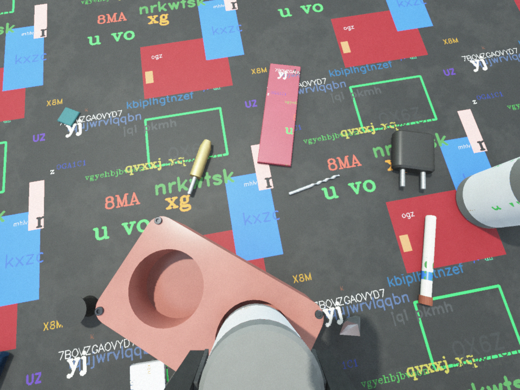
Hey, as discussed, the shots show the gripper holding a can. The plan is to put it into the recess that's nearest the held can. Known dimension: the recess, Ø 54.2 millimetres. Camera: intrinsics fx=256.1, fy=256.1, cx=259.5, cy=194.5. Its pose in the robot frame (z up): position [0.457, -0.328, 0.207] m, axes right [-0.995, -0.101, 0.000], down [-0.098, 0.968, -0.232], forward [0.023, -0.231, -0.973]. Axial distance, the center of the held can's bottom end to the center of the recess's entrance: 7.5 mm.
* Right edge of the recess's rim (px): [293, 344]
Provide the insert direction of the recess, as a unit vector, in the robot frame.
[0.00, 0.00, -1.00]
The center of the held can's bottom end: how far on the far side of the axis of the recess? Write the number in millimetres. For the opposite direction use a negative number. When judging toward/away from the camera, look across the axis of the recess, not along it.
-0.1
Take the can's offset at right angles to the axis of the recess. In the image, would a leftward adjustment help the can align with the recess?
Yes
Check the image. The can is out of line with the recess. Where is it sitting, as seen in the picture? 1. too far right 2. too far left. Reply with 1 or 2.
1
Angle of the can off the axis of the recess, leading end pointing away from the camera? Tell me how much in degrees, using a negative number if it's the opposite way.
+2
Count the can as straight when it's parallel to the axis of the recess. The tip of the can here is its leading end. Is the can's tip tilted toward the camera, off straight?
No.
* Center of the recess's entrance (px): [254, 341]
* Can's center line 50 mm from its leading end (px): [260, 376]
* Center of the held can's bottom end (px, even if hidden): [255, 345]
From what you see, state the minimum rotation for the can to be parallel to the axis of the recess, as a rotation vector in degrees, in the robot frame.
[-3, 3, 0]
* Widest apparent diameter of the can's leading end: 81 px
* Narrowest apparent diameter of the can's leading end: 72 px
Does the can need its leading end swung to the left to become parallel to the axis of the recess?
No
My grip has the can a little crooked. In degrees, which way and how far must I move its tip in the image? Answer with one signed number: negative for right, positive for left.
-3°
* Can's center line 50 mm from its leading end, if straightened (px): [254, 381]
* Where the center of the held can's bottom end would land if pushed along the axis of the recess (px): [256, 341]
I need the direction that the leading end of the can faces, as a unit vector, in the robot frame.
[0.05, 0.04, -1.00]
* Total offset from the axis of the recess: 1.3 mm
